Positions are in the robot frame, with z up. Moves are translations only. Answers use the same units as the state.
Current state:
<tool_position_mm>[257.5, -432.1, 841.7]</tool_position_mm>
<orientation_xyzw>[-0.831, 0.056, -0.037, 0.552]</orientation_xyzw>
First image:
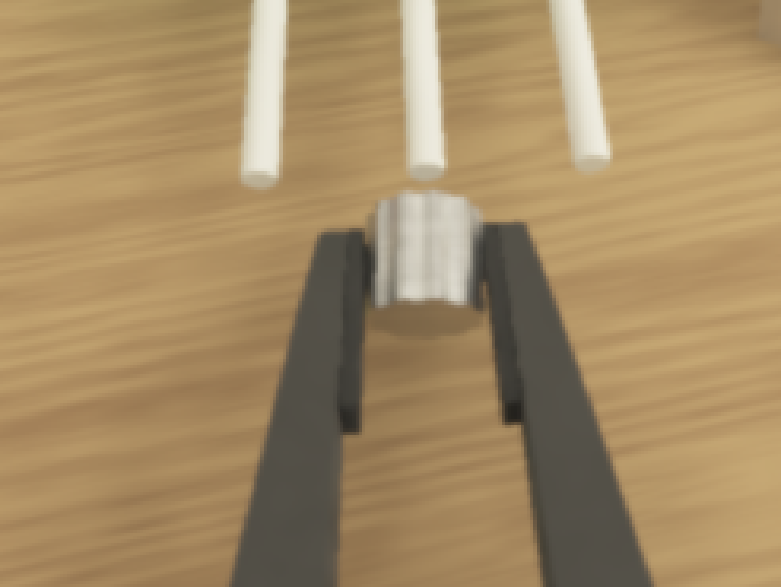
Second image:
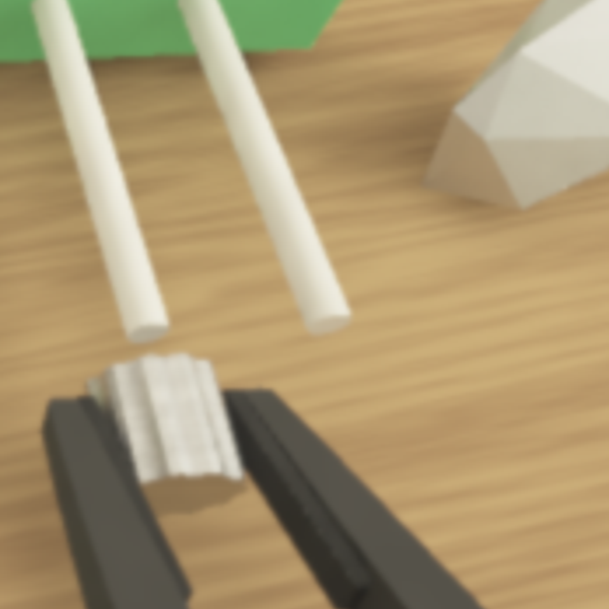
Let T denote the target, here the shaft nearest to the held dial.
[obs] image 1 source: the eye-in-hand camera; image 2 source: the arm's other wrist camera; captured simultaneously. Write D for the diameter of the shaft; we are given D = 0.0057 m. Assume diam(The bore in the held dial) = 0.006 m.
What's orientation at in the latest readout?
[-0.831, 0.056, -0.037, 0.552]

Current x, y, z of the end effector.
[257.5, -432.1, 841.7]
